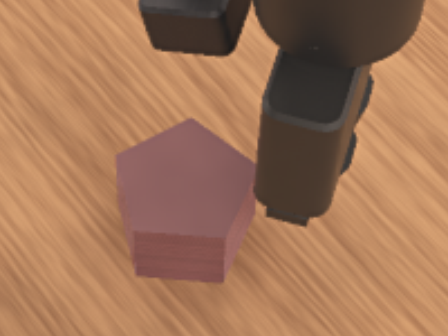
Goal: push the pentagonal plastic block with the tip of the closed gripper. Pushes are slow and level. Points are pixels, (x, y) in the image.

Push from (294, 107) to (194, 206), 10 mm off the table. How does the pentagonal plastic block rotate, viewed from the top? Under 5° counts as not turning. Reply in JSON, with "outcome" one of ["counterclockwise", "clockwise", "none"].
{"outcome": "none"}
